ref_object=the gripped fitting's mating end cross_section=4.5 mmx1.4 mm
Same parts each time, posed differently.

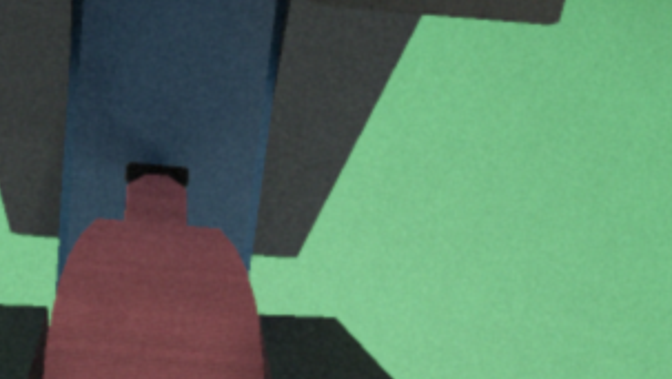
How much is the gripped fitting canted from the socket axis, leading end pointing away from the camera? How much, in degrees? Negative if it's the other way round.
0
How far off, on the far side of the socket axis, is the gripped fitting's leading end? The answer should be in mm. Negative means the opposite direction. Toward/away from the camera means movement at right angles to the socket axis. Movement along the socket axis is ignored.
0
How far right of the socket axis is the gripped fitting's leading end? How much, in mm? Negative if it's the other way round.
0
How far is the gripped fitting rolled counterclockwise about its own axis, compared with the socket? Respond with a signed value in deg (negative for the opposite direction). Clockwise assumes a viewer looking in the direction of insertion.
0
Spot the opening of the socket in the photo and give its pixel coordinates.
(157, 175)

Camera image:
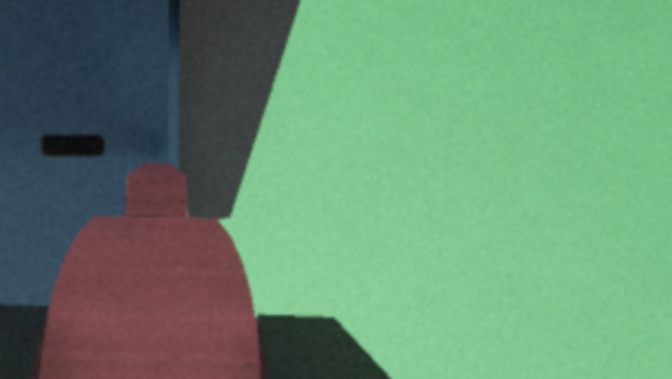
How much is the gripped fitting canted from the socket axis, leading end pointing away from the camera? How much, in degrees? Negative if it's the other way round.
-2
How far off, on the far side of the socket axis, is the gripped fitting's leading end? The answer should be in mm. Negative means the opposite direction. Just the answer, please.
0
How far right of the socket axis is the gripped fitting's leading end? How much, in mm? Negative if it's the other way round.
+7
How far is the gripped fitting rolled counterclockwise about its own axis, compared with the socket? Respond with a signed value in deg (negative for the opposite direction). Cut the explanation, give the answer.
-1
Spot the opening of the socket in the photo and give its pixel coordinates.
(72, 145)

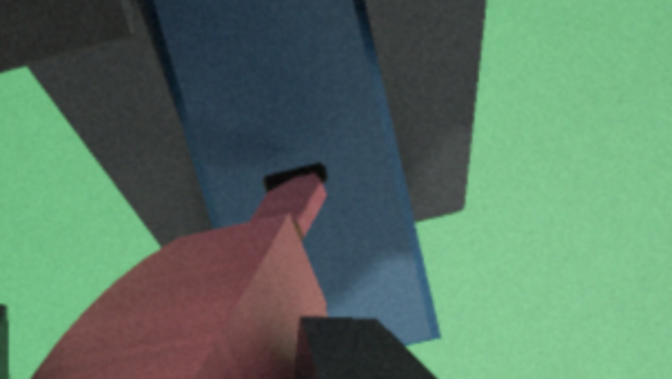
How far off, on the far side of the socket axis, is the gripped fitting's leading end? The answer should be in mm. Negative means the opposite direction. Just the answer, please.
-1
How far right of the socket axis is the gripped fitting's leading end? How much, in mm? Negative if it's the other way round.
+1
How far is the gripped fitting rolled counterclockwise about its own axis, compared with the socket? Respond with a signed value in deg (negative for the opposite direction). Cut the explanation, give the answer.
+8
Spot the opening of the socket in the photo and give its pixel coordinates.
(295, 179)

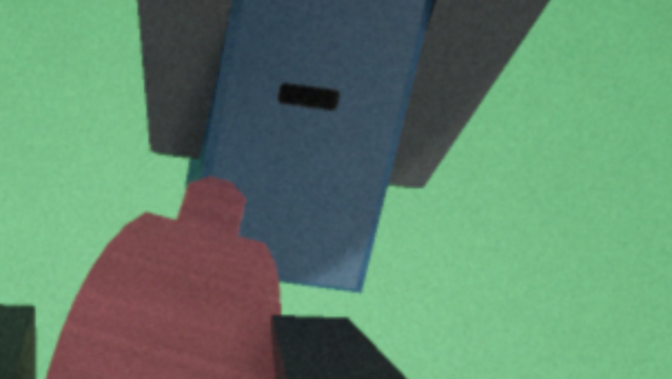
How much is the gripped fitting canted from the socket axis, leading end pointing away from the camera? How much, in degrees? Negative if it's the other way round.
+1
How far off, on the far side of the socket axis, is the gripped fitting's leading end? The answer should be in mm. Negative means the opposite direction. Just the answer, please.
+2
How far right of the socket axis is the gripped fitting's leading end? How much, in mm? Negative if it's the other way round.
-8
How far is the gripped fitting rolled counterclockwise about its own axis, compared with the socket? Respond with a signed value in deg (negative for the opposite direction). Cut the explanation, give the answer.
-4
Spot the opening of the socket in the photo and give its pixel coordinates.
(308, 96)

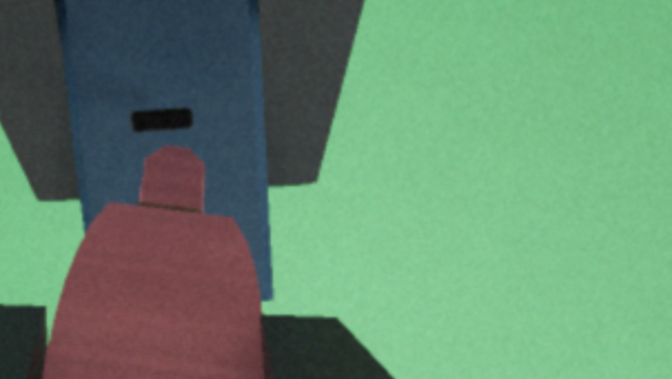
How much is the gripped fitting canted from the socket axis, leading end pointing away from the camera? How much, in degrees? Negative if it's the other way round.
-6
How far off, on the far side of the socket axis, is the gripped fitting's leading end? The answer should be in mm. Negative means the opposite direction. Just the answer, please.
0
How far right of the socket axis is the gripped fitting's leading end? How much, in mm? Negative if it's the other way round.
+1
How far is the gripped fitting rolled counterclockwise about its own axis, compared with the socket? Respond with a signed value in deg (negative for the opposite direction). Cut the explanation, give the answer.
-11
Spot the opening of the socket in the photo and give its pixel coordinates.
(161, 119)

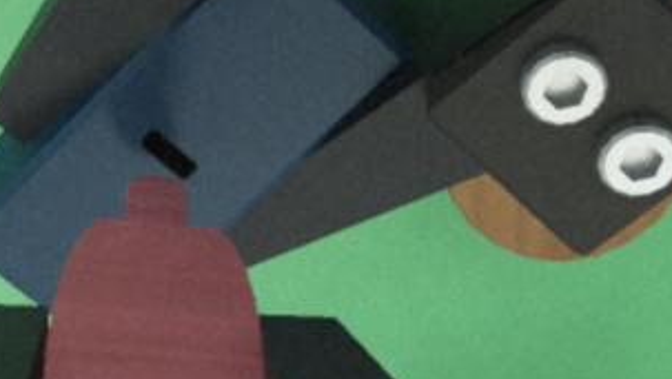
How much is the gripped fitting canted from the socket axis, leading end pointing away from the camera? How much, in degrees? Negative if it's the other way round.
0
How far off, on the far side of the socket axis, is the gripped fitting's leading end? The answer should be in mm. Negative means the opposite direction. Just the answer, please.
+1
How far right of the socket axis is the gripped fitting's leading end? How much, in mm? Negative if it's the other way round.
-1
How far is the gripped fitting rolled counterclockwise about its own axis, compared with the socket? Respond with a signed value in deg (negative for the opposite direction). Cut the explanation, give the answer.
+38
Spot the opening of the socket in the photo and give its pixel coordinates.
(169, 155)

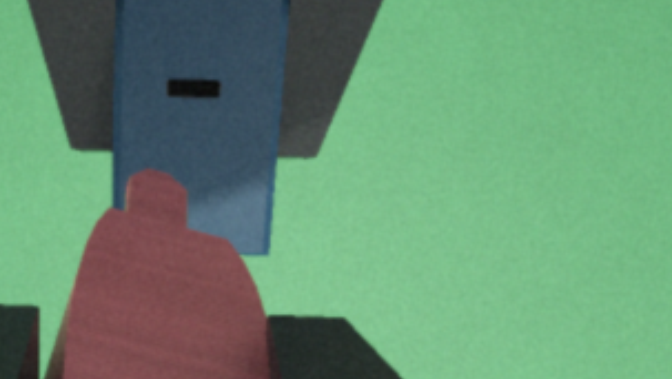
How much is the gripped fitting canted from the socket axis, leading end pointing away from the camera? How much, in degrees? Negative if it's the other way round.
0
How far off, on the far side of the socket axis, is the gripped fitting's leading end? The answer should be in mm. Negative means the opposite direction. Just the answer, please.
-2
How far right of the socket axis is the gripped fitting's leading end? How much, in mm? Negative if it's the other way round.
-3
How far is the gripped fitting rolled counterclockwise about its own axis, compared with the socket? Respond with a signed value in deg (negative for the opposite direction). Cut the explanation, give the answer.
-15
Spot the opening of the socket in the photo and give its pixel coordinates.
(193, 88)

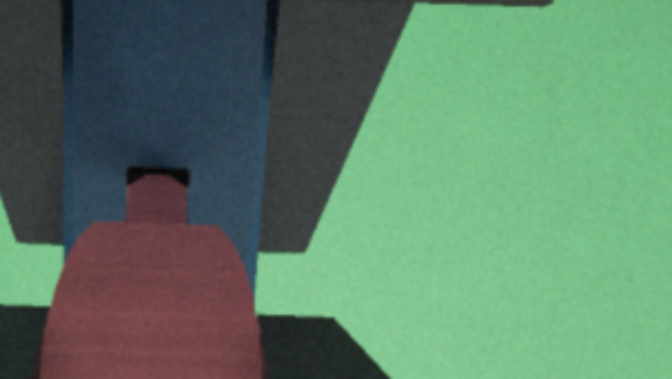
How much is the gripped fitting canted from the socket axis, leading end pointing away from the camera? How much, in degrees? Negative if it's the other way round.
0
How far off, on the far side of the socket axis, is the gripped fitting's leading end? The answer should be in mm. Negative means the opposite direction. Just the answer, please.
0
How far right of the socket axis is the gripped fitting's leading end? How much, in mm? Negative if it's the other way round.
0
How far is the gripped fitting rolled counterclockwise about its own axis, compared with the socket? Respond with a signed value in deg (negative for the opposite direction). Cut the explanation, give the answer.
0
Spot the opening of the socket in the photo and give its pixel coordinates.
(157, 178)
